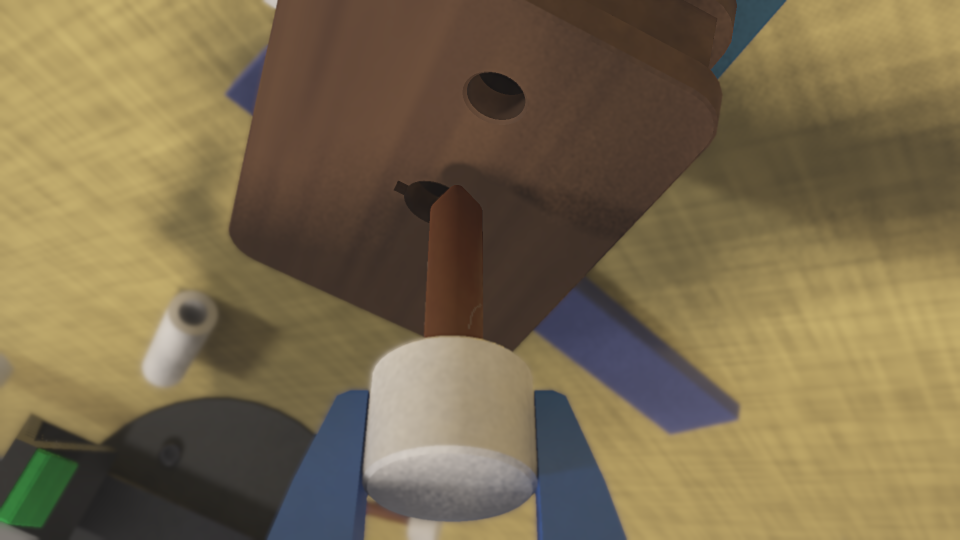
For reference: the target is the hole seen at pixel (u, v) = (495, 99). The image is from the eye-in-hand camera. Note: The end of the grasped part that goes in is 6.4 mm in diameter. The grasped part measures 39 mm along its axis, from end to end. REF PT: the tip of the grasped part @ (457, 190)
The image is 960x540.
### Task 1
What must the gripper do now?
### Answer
Tilt the grasped part's rear end 15 degrees left and 6 degrees to the far side, pivoting on its tip. Move the grasped part 13.3 mm to the near side. Then push it straight in.

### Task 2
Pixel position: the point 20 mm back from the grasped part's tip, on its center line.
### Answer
(453, 322)

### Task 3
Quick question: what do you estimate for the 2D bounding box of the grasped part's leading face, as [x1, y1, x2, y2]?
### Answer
[449, 184, 464, 195]

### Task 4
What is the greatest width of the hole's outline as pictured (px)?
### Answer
61 px

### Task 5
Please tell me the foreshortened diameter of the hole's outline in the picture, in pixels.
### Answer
45 px

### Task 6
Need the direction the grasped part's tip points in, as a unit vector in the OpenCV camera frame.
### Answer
[0.00, -0.78, 0.62]

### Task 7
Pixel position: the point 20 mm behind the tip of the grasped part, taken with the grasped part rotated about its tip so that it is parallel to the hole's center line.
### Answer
(405, 319)

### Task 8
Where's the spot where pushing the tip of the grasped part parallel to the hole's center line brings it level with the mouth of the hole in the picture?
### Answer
(464, 170)

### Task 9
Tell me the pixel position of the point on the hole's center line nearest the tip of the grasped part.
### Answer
(487, 118)
